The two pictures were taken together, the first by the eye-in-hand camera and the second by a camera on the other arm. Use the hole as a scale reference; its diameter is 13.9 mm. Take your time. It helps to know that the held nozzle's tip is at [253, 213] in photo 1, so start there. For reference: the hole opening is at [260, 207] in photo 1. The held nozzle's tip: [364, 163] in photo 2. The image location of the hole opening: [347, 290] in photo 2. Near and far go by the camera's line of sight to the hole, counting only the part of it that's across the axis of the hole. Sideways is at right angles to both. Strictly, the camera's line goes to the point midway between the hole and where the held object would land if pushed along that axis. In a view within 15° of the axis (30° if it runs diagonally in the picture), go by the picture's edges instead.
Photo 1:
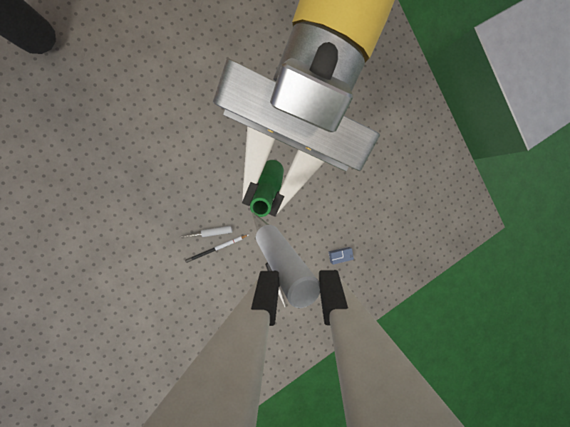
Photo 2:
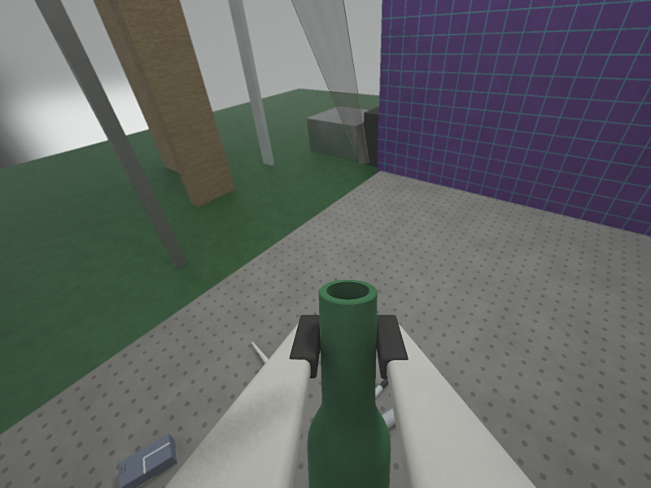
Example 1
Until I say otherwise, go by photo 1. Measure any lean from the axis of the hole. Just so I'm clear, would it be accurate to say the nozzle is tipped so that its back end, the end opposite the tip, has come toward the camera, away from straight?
Yes
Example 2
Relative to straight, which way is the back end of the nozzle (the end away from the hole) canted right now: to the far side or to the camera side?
Camera side
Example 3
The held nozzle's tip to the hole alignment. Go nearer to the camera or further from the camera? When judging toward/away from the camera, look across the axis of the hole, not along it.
further
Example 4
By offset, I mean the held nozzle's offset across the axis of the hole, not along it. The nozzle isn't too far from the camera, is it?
No, it isn't.
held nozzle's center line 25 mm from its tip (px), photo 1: [261, 225]
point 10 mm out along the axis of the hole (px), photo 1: [258, 212]
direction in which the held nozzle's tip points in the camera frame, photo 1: [-0.35, -0.29, 0.89]
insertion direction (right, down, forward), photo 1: [0.01, -0.39, 0.92]
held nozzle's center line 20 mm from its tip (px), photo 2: [340, 78]
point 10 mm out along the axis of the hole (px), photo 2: [347, 260]
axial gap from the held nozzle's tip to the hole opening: 39.4 mm
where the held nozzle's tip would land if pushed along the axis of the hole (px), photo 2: [363, 305]
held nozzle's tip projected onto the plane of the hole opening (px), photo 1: [260, 195]
